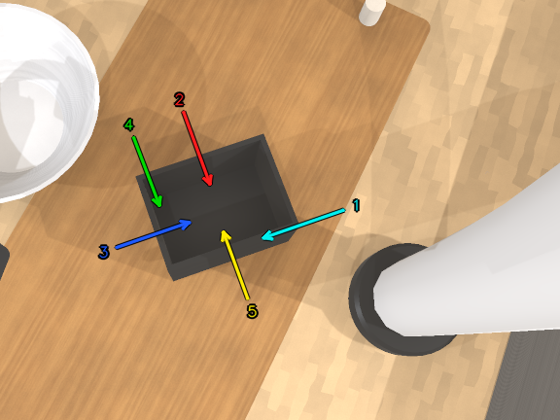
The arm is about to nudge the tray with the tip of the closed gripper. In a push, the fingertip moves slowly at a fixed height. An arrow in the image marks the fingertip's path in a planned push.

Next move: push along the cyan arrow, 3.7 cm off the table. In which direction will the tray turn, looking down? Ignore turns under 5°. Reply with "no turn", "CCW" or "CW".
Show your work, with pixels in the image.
The push goes from [343, 210] to [263, 237].
In the image, it goes mostly left.
The center of mass is at [216, 212].
The push's line passes below the center of mass.
Pushing left, below the center of mass, turns it clockwise.
Answer: CW
